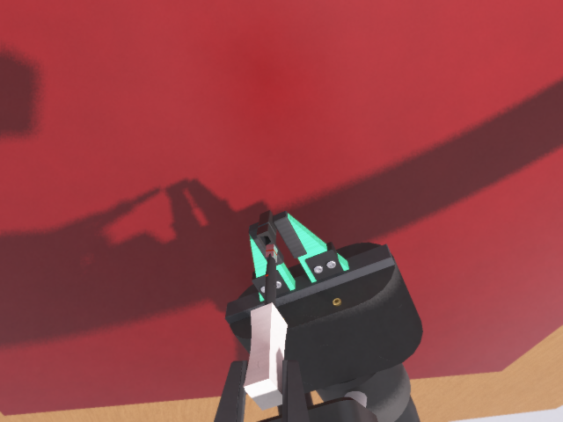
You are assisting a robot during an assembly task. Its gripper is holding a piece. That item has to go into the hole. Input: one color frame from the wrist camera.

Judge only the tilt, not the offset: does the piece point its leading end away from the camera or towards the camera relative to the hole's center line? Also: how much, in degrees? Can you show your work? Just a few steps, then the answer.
If it were straight, the piece would be seen about 33° from end-on
It's seen about 35° from end-on
Its rear end leans 35 - 33 = 2° away from the camera, so its leading end points towards the camera
So: Towards, 2°

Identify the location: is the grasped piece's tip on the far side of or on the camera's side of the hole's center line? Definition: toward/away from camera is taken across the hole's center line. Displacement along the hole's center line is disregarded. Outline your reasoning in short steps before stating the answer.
Leading end at (272, 247), hole at (266, 240)
Gap along the axis ≈ 18.8 mm
Pushed straight in, it lands at (274, 227)
Its miss has a component of 13.9 px towards the camera
Scale that way ≈ 1.72 px/mm
Offset = 13.9 / 1.72 = 8.1 mm
So: Camera's side

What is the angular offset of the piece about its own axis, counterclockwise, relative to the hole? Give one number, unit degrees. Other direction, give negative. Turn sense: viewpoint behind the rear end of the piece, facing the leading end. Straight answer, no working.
1

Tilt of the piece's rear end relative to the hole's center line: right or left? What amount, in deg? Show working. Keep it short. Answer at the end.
Leading end at (272, 247)
50 mm back along its center line: (268, 330)
If it were straight, that would be at (265, 326)
The difference has a component of 3.4 px right
At about 2.88 px/mm, that's 3.4 / 2.88 = 1.2 mm
Its rear end leans asin(1.2 / 50) = 1° that way, so its leading end points left
So: Right, 1°
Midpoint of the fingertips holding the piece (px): (265, 364)
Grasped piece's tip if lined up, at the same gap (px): (263, 261)
